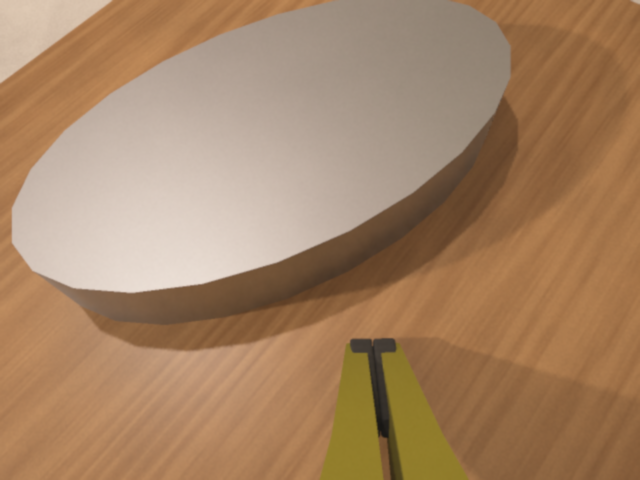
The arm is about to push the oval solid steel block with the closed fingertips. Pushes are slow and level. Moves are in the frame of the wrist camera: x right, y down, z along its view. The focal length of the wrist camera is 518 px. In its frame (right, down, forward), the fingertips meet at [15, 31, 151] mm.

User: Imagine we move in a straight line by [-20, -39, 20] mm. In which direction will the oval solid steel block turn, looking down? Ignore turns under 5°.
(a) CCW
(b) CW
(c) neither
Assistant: c

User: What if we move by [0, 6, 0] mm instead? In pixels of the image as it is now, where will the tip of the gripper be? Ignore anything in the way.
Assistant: [371, 366]

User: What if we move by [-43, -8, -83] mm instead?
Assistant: [111, 414]
